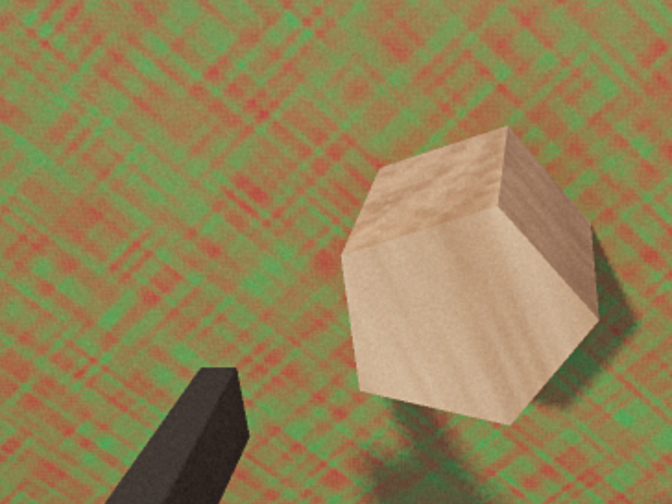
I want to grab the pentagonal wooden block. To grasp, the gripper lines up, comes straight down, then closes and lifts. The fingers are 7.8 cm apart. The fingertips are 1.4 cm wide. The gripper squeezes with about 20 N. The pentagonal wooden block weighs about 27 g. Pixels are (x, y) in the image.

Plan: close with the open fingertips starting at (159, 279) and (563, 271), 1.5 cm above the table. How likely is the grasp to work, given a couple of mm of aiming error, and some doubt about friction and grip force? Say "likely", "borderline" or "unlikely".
unlikely
